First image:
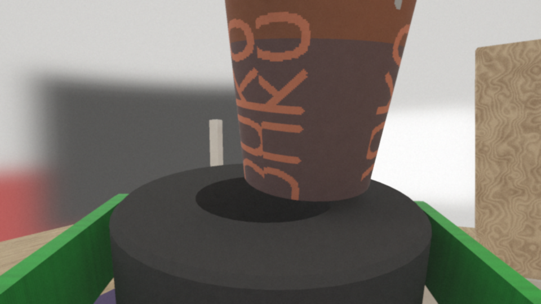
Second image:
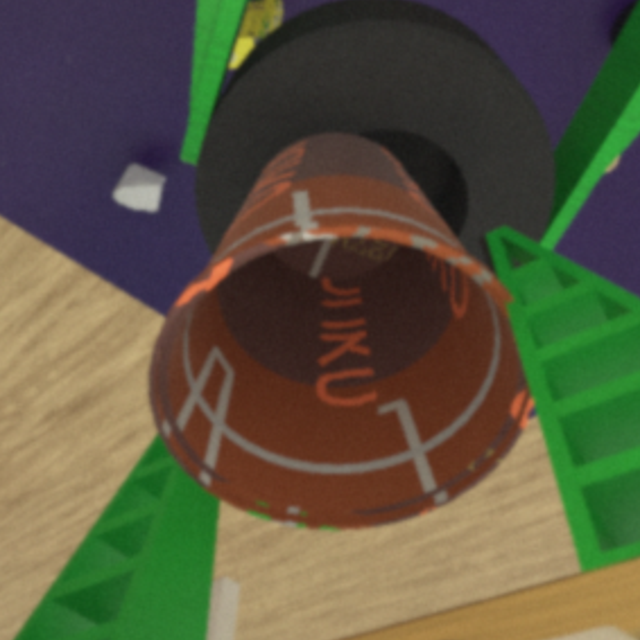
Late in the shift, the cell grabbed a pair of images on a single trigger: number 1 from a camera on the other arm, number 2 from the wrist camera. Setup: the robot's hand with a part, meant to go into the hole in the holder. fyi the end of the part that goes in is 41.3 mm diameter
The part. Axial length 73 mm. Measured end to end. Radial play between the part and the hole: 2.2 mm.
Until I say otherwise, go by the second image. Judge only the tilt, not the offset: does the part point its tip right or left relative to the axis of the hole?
Left

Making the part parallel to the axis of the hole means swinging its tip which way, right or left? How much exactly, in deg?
2° right

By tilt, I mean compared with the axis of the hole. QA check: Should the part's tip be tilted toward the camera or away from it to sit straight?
The tip should be tilted 4° toward the camera.

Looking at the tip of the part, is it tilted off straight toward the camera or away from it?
Away

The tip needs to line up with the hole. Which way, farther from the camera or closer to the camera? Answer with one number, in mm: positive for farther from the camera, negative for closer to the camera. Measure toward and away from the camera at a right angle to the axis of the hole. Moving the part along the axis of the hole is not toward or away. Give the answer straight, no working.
+4.2

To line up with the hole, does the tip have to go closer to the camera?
No
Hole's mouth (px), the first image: (265, 194)
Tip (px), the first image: (305, 175)
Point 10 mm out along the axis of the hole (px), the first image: (266, 165)
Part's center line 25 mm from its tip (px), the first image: (310, 101)
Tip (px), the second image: (334, 211)
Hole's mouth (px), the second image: (383, 210)
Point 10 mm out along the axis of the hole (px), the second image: (386, 228)
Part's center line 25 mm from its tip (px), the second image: (337, 256)
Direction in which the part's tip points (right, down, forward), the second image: [-0.05, -0.49, 0.87]
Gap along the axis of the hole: 6.2 mm
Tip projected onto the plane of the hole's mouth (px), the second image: (334, 200)
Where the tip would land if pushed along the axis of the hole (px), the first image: (304, 193)
